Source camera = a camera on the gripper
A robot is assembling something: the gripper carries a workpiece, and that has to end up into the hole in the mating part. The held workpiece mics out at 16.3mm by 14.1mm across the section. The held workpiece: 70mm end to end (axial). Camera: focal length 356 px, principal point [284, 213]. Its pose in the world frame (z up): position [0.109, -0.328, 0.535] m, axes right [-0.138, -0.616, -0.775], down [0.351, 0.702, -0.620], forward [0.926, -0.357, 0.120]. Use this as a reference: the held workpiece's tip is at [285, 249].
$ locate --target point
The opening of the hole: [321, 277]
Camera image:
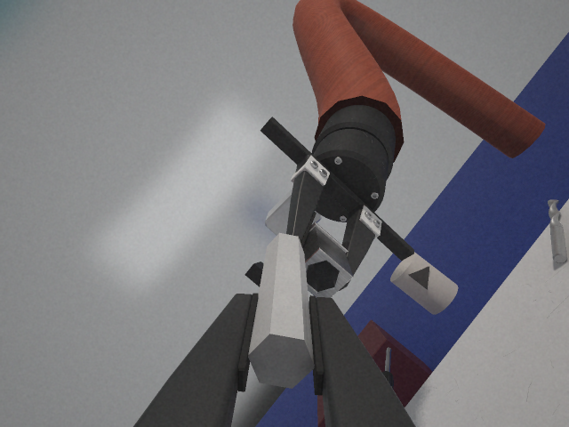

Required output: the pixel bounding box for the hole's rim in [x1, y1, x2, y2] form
[305, 261, 338, 291]
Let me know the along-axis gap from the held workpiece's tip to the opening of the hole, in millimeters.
10.6 mm
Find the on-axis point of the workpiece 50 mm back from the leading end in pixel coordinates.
[283, 314]
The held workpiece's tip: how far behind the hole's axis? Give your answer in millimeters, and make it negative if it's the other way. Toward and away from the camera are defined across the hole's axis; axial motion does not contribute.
-19.8
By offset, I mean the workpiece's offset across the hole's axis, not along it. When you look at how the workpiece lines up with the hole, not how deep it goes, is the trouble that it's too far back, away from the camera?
No
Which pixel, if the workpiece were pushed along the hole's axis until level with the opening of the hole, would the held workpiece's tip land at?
[286, 240]
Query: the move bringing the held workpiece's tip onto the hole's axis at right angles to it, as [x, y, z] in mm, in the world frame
[8.8, 0.0, -23.4]
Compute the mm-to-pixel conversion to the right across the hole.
2.1
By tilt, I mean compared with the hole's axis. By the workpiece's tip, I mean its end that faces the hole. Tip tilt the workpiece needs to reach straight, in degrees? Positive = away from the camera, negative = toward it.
-2°
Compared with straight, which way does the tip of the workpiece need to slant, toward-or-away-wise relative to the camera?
Toward the camera
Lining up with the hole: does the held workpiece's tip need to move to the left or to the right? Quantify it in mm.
Right, 15.3 mm
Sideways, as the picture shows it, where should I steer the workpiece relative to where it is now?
Further right
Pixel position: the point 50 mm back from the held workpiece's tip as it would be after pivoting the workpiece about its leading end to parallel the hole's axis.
[282, 319]
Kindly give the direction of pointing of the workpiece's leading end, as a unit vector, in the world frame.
[0.79, -0.55, 0.28]
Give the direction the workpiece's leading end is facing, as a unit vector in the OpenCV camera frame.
[0.02, -0.28, 0.96]
